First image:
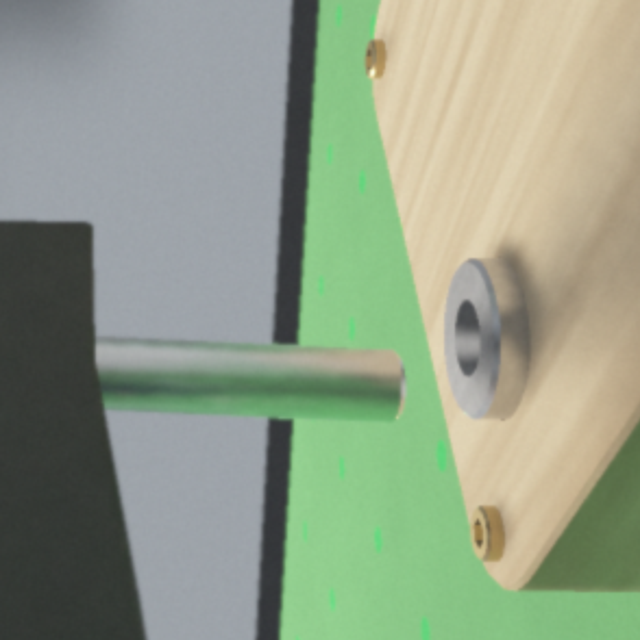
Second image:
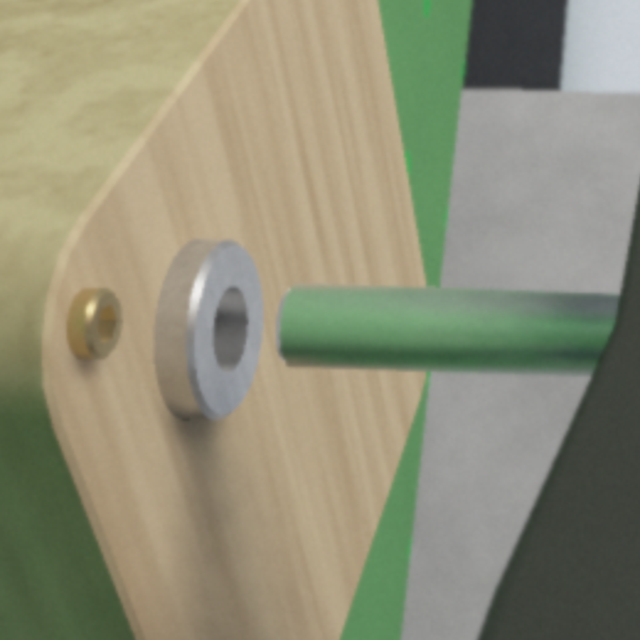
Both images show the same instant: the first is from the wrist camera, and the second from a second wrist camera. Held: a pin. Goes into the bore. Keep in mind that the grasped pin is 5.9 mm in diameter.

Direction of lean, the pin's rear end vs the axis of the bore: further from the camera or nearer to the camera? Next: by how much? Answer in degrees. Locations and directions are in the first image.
1° nearer
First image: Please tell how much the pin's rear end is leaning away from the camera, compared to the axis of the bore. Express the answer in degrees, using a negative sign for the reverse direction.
-1
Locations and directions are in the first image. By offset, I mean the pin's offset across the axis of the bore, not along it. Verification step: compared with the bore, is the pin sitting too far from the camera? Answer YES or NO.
YES
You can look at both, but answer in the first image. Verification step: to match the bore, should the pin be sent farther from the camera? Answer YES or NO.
NO
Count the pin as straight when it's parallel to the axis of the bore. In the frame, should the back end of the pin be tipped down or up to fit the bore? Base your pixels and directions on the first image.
down
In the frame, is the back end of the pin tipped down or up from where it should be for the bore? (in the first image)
up
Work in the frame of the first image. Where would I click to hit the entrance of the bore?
(467, 338)
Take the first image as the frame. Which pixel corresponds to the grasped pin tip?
(396, 386)
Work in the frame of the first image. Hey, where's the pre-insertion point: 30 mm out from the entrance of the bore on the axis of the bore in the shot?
(93, 332)
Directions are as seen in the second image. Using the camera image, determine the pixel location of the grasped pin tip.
(287, 324)
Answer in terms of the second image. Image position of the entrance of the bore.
(231, 329)
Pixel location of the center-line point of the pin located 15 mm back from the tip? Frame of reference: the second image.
(505, 332)
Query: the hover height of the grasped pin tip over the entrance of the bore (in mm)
5.5
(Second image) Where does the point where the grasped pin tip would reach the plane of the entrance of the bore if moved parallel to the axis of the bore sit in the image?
(208, 323)
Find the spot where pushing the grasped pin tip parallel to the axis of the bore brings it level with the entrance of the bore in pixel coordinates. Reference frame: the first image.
(464, 387)
